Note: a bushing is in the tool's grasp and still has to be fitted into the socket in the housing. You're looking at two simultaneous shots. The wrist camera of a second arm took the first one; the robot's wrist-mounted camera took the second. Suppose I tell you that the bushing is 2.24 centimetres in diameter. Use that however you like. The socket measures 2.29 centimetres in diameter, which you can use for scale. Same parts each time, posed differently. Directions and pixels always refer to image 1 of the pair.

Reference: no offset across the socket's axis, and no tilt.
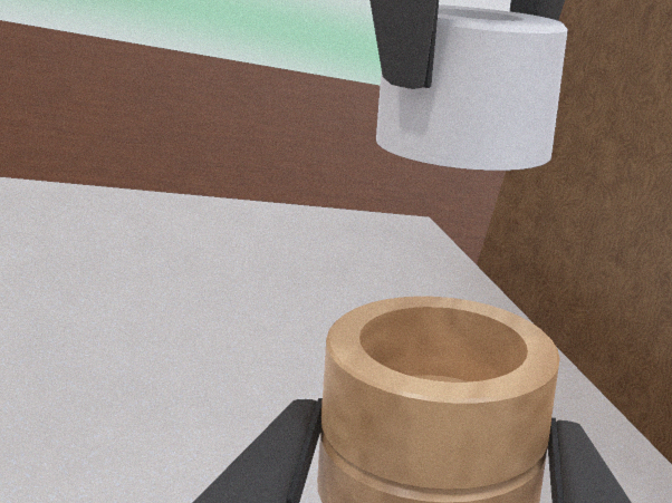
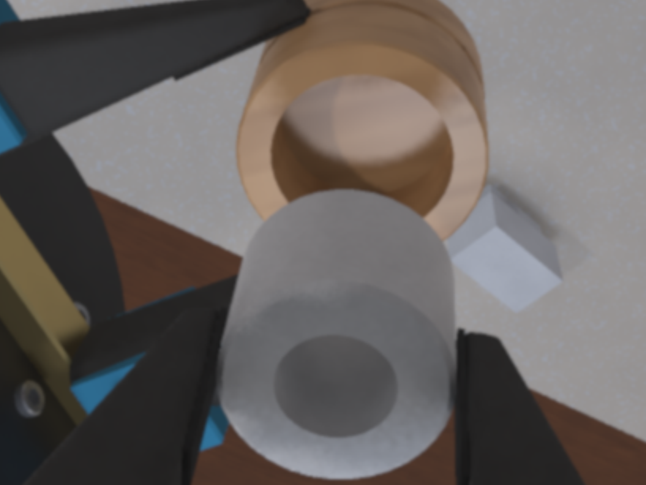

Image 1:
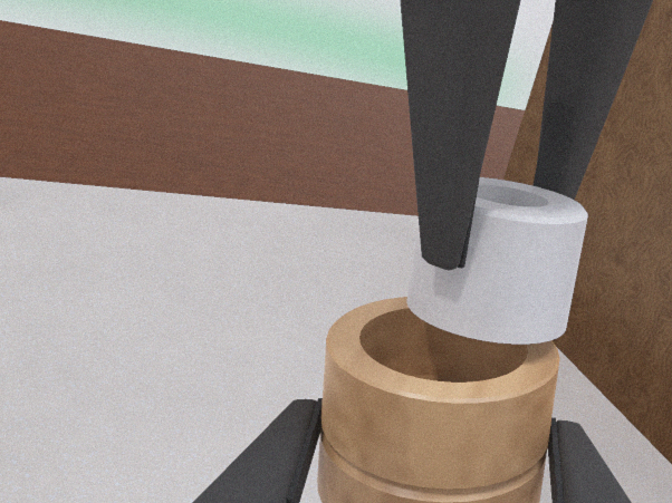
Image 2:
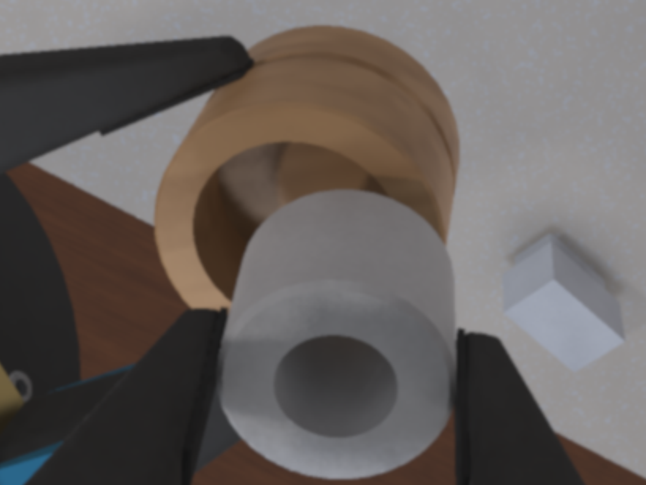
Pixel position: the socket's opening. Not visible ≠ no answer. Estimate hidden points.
(444, 341)
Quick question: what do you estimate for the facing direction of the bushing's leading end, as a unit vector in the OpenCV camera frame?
[-0.16, 0.97, 0.20]

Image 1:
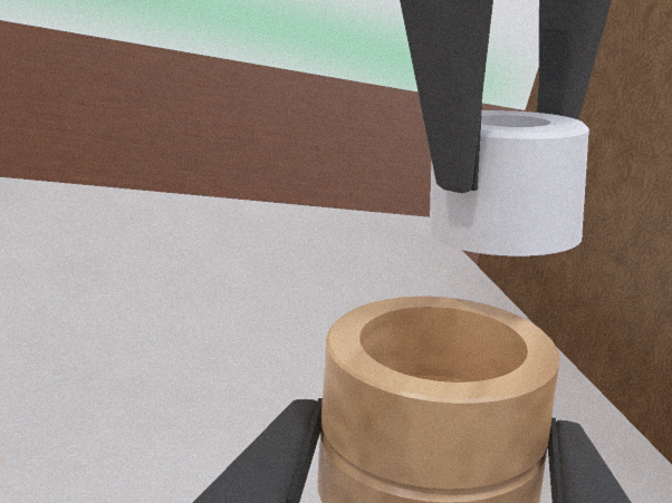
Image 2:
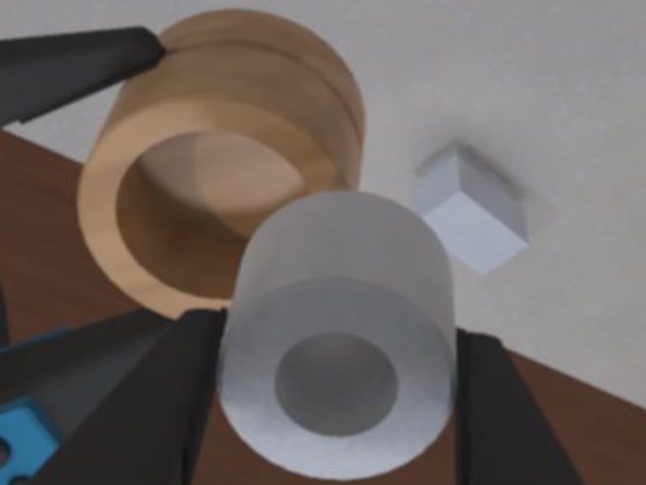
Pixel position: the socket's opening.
(444, 341)
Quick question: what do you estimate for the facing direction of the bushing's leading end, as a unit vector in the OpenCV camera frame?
[-0.03, 0.98, 0.21]

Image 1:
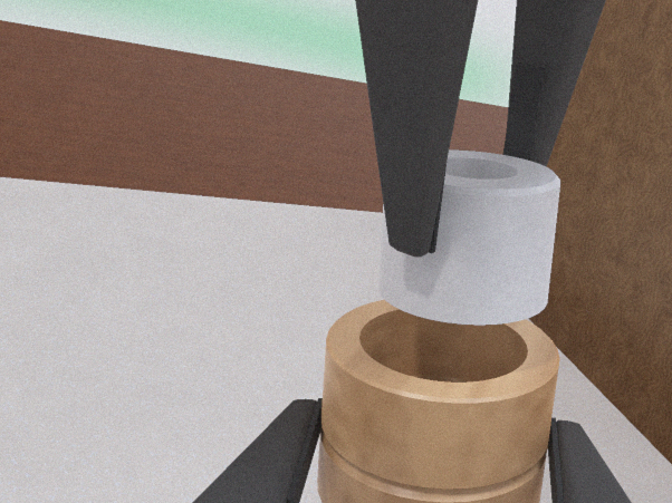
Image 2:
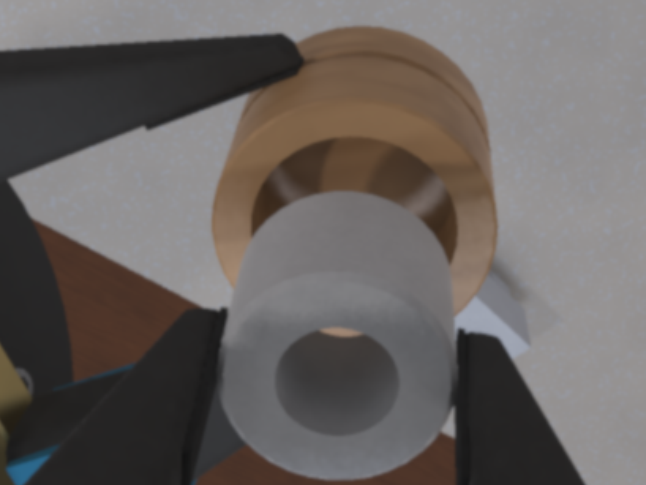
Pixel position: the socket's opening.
(444, 341)
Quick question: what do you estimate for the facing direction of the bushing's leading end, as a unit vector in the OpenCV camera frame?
[-0.08, 0.97, 0.24]
